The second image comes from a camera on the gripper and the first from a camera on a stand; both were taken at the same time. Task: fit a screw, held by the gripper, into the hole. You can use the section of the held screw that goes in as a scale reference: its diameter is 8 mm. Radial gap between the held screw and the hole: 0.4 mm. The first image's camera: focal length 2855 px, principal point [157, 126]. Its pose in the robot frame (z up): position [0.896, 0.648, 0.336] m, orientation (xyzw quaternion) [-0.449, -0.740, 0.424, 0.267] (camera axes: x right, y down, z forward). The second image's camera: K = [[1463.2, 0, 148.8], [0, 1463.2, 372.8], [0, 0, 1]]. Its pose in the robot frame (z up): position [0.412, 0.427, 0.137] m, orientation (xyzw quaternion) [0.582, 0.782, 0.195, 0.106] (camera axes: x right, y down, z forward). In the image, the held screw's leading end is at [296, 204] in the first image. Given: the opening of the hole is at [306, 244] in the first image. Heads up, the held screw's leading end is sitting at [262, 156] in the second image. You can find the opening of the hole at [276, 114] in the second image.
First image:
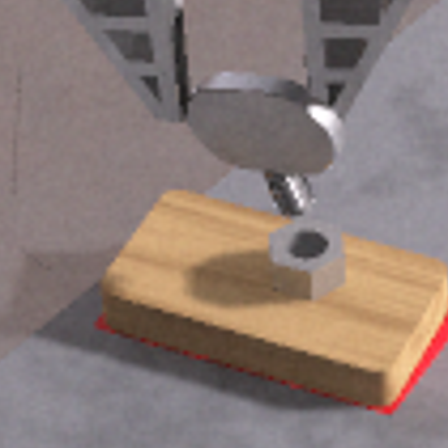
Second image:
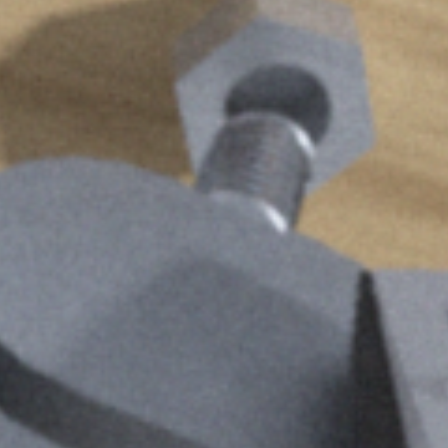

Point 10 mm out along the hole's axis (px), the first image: [304, 208]
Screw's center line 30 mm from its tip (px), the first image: [252, 98]
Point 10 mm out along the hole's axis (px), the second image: [286, 175]
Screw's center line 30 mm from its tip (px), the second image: [170, 410]
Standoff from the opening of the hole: 10 mm
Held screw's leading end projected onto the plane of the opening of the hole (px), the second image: [254, 98]
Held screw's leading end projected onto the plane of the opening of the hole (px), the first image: [298, 239]
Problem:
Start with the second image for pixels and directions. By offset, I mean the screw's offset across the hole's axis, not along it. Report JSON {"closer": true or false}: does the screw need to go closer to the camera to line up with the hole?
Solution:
{"closer": false}
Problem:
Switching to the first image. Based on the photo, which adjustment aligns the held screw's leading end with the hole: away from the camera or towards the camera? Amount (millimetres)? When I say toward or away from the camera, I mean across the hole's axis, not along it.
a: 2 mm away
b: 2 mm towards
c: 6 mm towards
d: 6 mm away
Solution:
b
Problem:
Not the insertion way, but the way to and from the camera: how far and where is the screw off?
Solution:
2 mm too far from the camera
